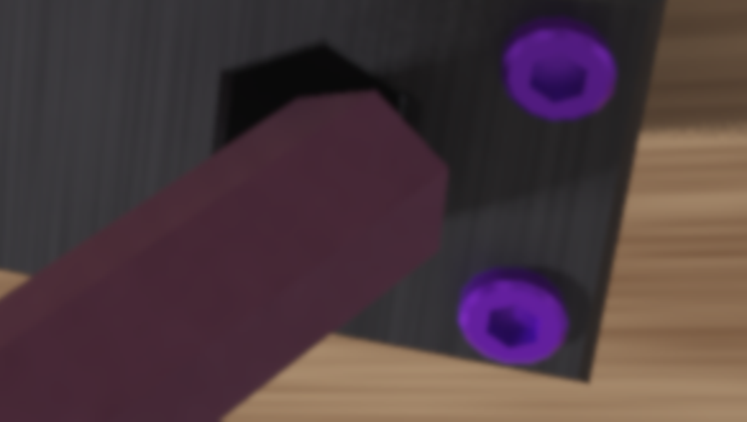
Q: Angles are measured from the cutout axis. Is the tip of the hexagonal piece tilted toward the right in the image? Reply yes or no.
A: yes
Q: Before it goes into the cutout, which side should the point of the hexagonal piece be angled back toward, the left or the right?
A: It should be angled back toward the left.
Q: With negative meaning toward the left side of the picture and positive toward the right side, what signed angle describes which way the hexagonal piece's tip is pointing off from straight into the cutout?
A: +31°
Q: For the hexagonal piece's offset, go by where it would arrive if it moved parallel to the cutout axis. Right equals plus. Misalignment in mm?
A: 3.6 mm
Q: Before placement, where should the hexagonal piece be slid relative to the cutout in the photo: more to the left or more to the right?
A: It should be slid more to the left.
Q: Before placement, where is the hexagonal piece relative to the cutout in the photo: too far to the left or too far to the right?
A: It's too far to the right.
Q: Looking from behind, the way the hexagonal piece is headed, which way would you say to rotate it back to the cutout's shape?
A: Clockwise.
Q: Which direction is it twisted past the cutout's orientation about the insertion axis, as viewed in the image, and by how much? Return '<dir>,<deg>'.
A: counterclockwise,2
